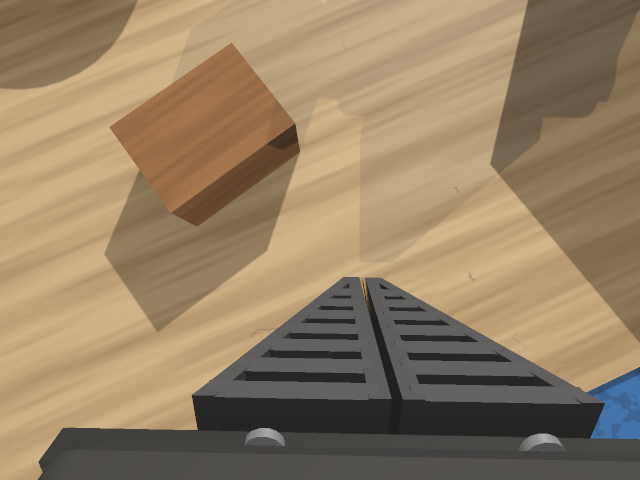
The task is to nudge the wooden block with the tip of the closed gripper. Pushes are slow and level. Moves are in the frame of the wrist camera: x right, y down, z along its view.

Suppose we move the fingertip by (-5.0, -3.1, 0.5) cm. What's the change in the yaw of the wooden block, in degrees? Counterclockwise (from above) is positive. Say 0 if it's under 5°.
-30

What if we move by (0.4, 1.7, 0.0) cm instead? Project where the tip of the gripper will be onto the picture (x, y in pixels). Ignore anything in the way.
(376, 366)
